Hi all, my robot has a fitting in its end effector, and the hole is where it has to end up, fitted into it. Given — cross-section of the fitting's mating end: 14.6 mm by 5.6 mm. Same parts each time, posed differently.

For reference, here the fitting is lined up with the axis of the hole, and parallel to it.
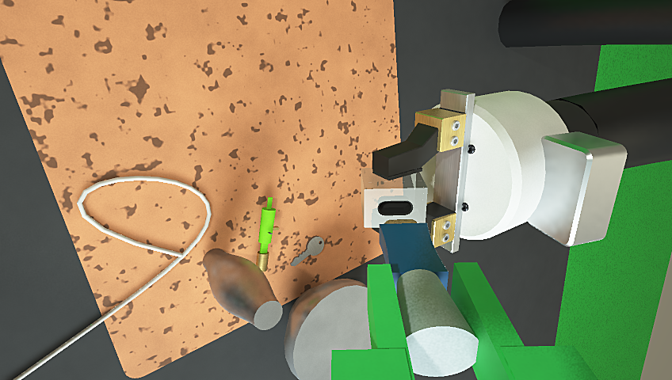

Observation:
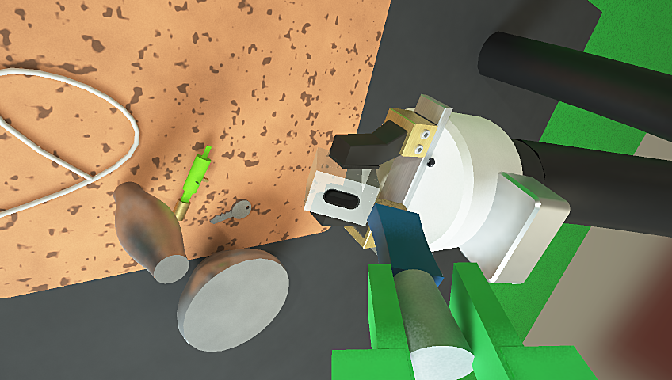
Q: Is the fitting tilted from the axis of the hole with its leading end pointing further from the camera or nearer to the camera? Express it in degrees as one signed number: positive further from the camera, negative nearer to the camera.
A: -9
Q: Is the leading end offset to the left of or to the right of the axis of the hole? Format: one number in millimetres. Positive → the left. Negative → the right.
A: -20
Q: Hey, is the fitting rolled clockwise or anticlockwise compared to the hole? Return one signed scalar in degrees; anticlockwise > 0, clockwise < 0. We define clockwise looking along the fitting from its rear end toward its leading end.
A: -1
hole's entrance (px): [341, 199]

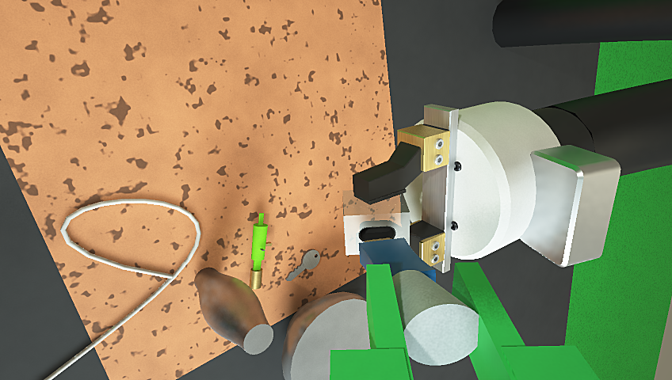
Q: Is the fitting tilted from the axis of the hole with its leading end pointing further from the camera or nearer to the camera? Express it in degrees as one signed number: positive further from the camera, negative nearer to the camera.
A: 10
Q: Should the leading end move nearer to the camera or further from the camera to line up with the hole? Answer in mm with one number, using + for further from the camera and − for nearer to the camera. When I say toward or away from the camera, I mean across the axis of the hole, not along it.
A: -2
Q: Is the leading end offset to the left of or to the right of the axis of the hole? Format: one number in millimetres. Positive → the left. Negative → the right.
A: 0
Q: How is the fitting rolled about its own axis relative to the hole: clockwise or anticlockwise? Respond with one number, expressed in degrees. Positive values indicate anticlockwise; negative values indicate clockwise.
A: 0
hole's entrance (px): [377, 234]

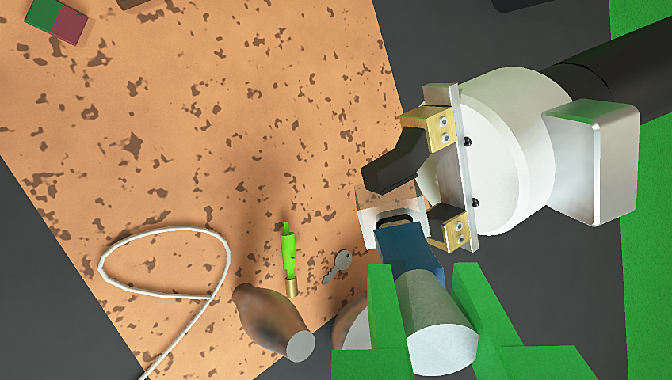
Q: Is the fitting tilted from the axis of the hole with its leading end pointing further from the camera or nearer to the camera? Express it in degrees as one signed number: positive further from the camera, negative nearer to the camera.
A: 1
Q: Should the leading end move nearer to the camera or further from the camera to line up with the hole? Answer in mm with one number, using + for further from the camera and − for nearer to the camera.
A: 0
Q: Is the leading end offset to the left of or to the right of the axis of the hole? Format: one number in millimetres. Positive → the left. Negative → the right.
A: 0
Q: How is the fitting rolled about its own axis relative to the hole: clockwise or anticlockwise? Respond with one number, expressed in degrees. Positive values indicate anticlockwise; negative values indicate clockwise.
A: -3
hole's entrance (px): [394, 223]
